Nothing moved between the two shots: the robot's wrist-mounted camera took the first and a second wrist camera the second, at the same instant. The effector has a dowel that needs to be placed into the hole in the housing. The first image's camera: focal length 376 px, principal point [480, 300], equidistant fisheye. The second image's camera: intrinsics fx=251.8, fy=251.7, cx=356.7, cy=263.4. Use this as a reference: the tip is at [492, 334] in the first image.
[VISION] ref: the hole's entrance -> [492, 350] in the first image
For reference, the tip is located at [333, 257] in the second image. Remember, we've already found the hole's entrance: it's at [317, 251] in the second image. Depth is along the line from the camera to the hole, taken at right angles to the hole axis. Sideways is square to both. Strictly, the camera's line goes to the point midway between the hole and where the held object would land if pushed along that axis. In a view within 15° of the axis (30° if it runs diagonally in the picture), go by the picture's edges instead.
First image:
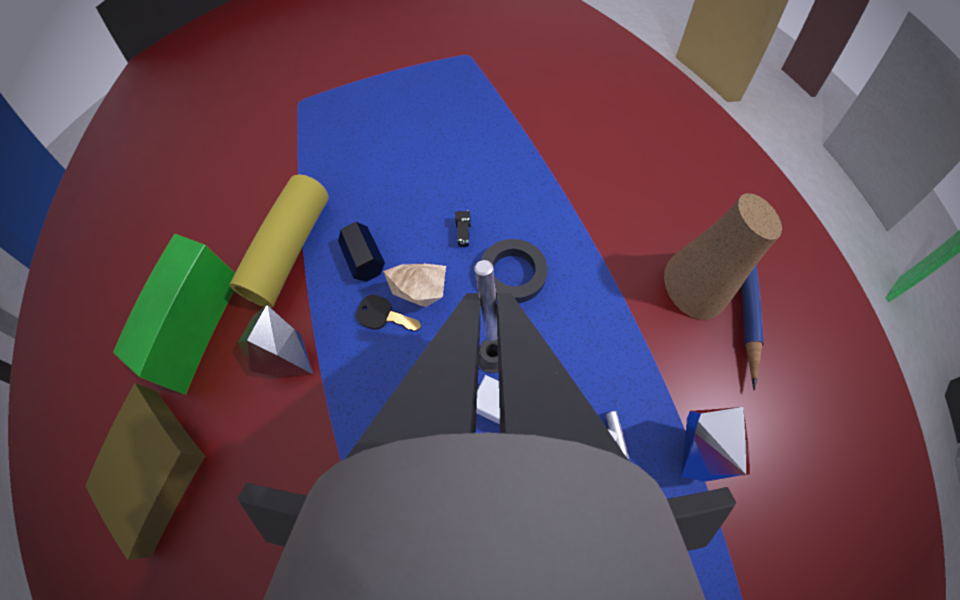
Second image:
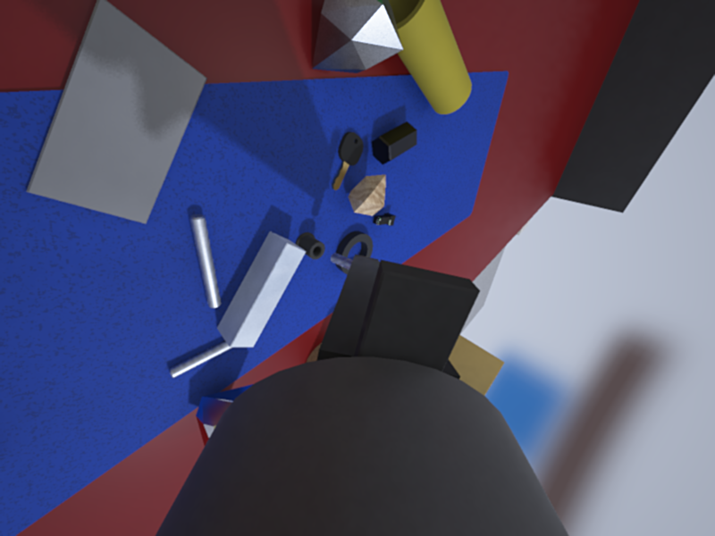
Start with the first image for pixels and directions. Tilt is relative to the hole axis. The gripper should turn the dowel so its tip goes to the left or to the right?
So the tip goes to the left.
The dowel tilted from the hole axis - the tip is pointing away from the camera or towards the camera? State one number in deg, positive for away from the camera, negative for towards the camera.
-6
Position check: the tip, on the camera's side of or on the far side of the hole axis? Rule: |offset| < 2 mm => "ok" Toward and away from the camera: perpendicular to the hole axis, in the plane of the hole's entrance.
far side
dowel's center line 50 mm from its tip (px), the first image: [486, 286]
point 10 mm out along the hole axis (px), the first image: [493, 345]
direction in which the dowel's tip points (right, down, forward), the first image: [0.09, 0.51, 0.86]
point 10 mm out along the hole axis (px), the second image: [325, 255]
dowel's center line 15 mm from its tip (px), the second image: [347, 263]
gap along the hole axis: 14.4 mm
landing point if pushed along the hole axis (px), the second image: [322, 250]
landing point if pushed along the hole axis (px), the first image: [492, 342]
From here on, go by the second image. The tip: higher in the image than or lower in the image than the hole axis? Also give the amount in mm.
higher, 2.5 mm
